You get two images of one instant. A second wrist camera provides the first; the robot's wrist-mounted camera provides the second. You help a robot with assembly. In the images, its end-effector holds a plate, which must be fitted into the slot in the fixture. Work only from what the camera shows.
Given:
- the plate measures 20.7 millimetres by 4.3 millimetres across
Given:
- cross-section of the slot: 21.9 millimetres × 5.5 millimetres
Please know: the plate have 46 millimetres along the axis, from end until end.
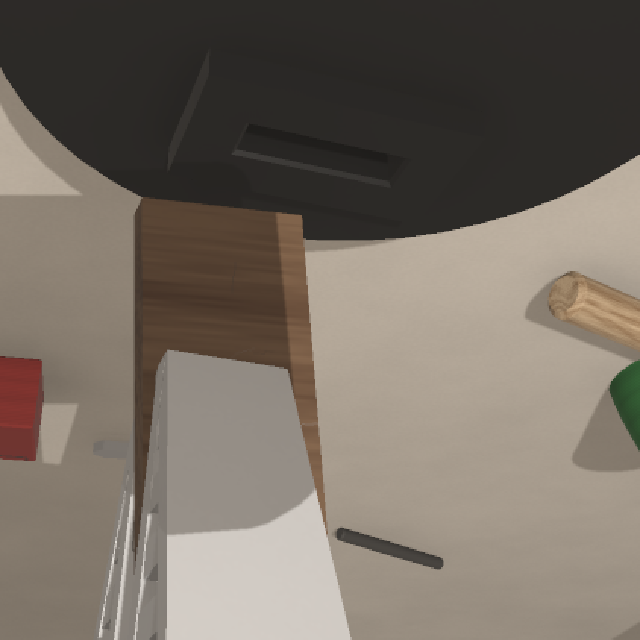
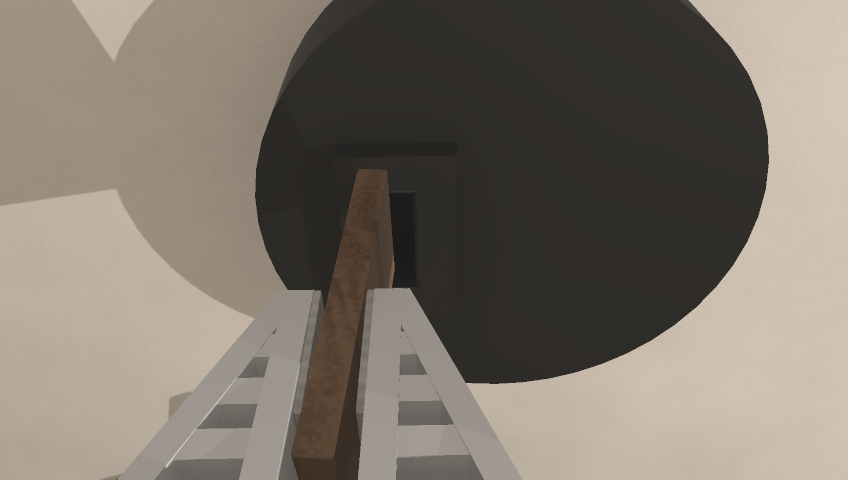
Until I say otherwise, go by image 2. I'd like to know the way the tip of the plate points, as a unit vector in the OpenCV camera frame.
[0.07, -0.69, 0.72]
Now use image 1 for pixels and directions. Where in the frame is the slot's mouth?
[321, 156]
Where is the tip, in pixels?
[218, 213]
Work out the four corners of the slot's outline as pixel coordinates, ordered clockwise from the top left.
[249, 126], [406, 160], [389, 184], [236, 152]
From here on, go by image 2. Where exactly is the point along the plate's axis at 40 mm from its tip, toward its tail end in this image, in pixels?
[334, 452]
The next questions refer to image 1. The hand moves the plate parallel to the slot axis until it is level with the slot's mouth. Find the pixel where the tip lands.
[221, 148]
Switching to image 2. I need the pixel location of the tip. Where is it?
[377, 220]
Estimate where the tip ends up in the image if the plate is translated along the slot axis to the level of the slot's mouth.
[380, 184]
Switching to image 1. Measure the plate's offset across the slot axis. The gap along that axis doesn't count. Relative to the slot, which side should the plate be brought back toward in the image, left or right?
Right
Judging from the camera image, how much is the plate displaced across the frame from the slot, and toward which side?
13.2 mm toward the left
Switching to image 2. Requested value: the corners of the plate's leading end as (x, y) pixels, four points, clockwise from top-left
[358, 168], [387, 168], [394, 267], [369, 266]
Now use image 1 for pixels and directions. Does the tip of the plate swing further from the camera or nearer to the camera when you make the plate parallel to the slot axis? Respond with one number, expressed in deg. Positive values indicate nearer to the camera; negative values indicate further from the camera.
-6
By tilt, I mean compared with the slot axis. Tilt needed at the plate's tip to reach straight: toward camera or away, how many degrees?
Away, 6°
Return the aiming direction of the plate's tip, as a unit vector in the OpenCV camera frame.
[-0.04, -0.90, 0.44]
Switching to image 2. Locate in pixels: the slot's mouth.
[399, 244]
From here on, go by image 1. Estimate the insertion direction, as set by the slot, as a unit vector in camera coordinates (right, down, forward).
[0.03, -0.85, 0.53]
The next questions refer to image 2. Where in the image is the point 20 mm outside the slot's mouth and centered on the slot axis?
[396, 322]
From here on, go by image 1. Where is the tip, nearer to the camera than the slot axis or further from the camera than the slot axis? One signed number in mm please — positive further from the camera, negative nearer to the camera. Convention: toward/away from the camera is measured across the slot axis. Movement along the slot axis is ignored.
-1.7
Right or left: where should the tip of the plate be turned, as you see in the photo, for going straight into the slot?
right
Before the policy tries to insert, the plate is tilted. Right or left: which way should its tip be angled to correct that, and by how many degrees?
Right, 3 degrees
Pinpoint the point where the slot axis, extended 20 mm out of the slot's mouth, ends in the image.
[325, 286]
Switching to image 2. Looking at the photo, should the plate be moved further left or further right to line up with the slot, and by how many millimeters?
Further right, 3.9 mm
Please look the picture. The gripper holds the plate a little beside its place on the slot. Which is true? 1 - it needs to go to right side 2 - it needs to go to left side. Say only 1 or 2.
1
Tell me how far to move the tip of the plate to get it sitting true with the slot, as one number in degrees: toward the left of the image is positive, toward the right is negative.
4°
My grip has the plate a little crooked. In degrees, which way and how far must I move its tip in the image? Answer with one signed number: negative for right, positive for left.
4°
